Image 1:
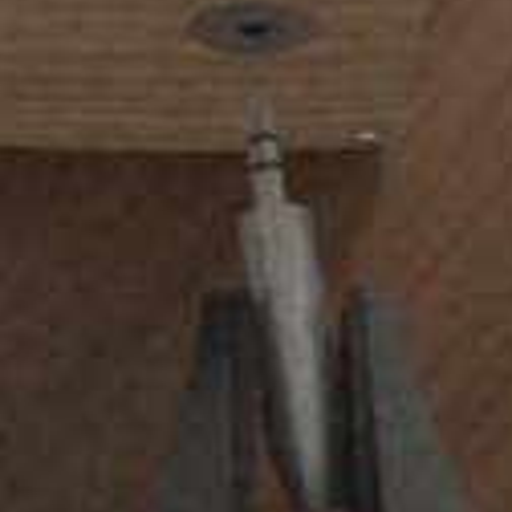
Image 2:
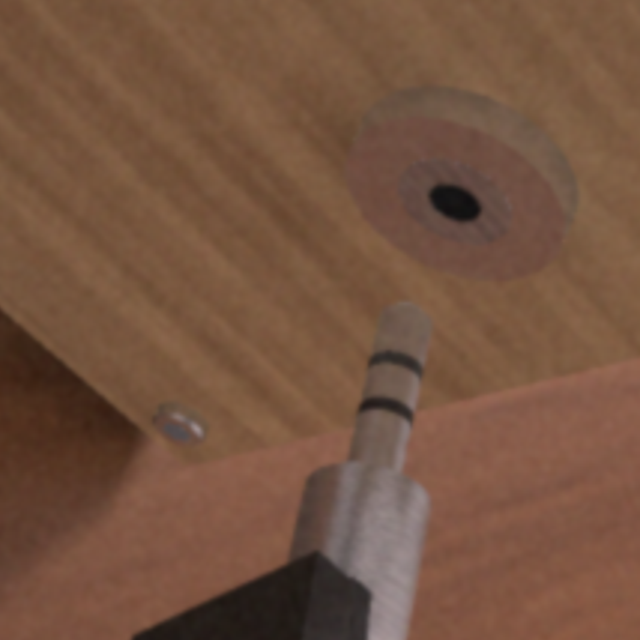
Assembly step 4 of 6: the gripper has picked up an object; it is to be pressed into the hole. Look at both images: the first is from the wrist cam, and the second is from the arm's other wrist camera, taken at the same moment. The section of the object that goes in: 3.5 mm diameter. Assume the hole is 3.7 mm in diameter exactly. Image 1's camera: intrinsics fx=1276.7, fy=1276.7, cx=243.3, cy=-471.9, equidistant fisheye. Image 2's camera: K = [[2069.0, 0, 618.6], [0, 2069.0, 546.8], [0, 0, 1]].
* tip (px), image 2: (407, 313)
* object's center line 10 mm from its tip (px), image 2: (379, 443)
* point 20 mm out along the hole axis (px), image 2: (353, 436)
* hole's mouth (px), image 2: (454, 202)
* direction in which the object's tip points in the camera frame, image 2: [0.12, -0.86, 0.50]
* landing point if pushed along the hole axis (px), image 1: (255, 29)
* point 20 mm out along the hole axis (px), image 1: (255, 191)
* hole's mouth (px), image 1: (254, 29)
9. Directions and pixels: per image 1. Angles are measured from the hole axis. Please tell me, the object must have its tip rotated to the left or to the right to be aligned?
To the right.
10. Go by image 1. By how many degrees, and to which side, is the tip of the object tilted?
7.1° to the left
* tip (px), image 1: (255, 107)
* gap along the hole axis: 10 mm
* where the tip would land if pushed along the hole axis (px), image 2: (455, 203)
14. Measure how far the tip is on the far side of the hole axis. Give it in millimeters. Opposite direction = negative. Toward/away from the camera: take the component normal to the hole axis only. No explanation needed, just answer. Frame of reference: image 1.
0
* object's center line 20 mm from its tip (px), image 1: (280, 269)
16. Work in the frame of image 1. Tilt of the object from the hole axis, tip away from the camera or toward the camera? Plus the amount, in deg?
away, 6.1°
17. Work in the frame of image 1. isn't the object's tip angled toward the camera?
no
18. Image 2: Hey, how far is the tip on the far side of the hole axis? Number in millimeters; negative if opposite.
0
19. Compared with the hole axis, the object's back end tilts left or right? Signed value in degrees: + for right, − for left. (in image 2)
9.3
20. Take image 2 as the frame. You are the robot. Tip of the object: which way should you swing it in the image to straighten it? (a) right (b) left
a
